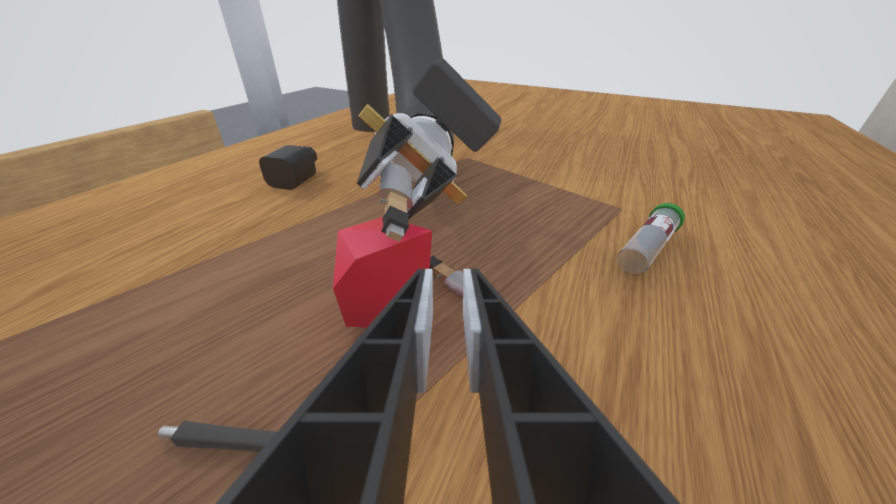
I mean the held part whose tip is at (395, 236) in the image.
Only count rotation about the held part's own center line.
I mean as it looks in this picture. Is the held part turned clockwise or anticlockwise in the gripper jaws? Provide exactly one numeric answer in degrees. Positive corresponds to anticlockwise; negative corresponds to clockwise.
10
